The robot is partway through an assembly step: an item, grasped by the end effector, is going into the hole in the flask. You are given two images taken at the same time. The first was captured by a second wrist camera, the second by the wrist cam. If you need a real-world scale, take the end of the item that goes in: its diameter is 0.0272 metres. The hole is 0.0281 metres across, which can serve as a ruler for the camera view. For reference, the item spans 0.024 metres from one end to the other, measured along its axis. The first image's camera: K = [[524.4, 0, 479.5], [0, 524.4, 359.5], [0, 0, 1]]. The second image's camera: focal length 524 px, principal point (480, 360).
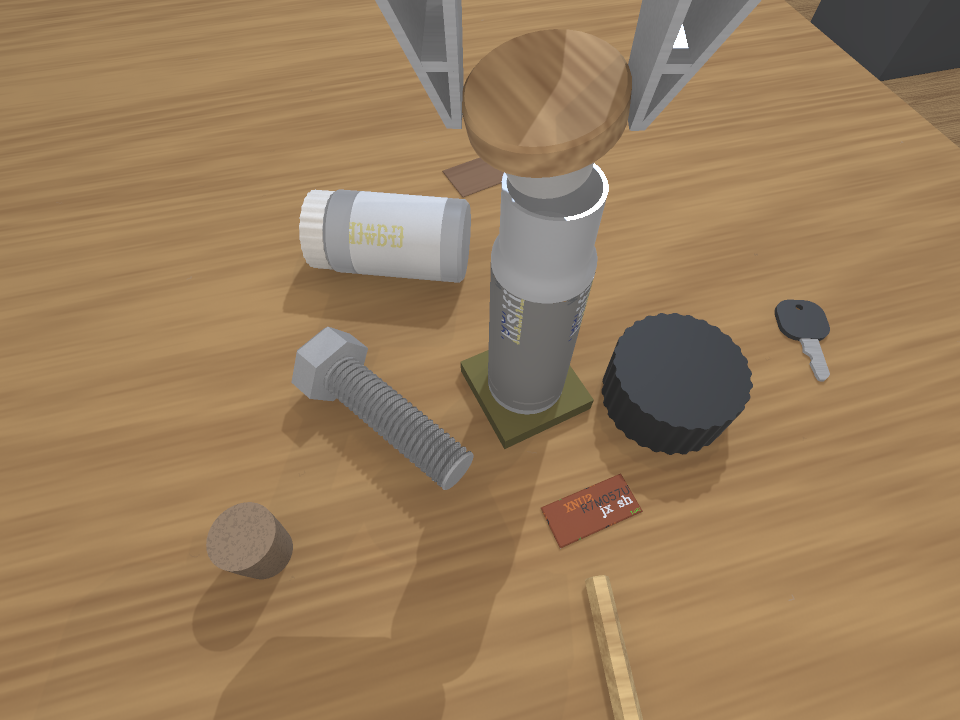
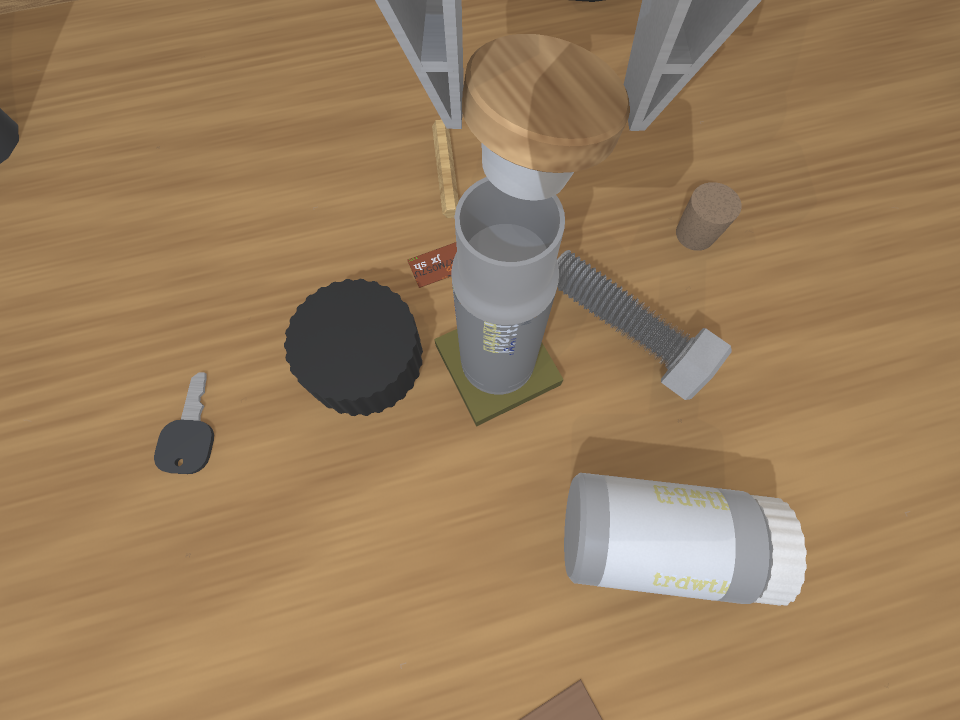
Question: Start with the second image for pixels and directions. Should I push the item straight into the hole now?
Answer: No. Swing the item's back end 9° left and 9° closer to the camera, pivoting on its bottom. Move the item 2.7 mm left and 7.3 mm closer to the camera. Then guide it straight in.

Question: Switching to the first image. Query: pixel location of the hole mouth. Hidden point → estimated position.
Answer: (554, 183)

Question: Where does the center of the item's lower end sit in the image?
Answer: (549, 164)

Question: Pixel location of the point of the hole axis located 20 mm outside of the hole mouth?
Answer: (564, 120)

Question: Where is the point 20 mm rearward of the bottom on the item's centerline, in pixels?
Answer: (544, 100)

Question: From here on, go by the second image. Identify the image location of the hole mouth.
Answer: (509, 218)

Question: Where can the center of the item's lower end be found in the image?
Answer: (524, 168)

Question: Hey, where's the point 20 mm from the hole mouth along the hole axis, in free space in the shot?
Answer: (513, 169)

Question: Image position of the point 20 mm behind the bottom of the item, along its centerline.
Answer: (545, 99)

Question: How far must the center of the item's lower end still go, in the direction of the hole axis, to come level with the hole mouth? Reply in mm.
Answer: 12.0 mm

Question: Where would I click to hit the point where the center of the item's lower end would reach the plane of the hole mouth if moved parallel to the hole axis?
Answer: (521, 197)

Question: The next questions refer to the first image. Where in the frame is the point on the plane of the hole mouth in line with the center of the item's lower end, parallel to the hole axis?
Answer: (544, 200)
